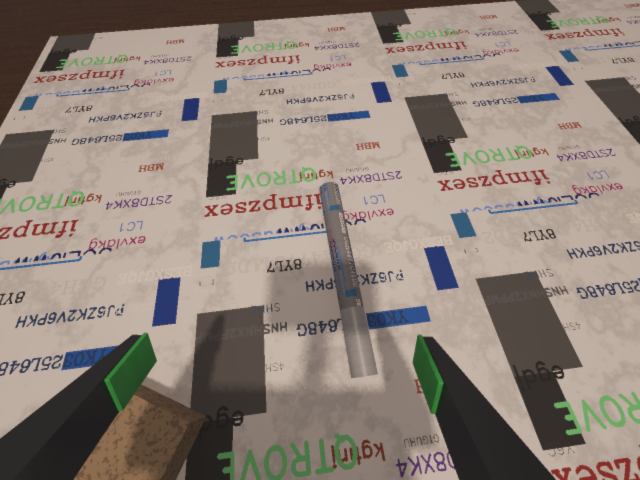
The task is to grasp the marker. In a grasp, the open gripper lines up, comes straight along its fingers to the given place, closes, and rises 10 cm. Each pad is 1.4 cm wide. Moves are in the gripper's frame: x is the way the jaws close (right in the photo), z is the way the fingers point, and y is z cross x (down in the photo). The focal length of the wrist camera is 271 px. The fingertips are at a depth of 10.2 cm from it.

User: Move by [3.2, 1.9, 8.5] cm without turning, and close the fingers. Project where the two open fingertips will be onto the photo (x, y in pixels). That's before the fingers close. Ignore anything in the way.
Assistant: [276, 273] and [419, 274]

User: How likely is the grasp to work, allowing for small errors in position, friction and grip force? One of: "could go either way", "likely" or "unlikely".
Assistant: likely

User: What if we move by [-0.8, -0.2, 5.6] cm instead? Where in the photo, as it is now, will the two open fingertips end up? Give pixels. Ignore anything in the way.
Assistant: [195, 268] and [369, 269]

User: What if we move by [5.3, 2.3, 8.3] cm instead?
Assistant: [306, 280] and [450, 281]

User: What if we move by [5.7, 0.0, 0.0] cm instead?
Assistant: [303, 347] and [568, 349]
